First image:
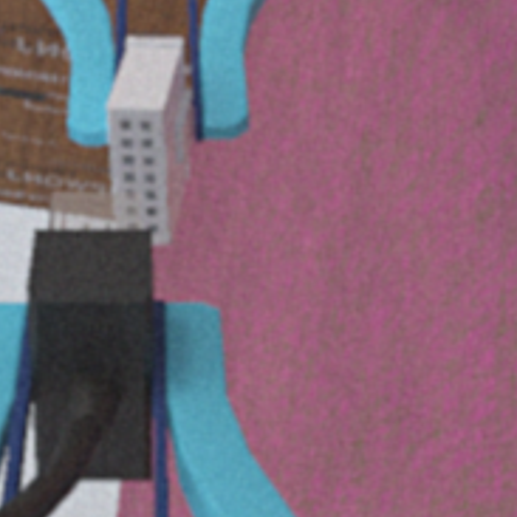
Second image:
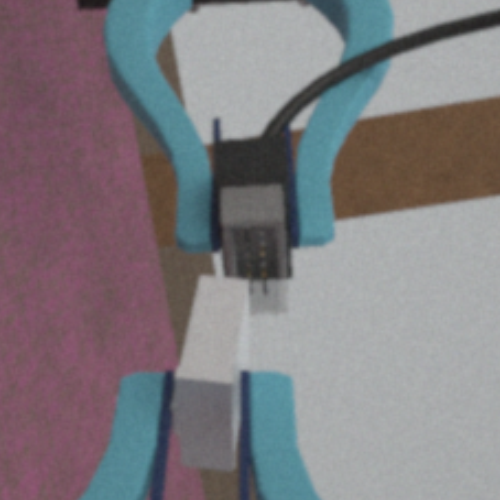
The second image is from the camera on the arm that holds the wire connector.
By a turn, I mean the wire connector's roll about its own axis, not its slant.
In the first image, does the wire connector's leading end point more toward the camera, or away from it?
toward
